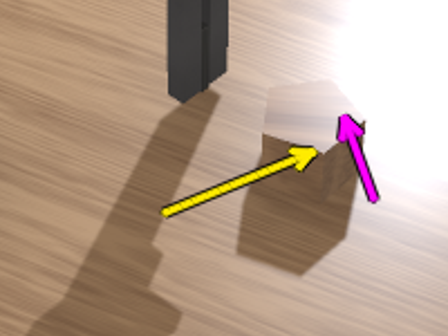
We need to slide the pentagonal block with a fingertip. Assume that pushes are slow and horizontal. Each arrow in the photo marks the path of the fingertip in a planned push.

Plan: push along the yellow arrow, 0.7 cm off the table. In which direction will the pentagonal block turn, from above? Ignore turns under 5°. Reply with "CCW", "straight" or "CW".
straight
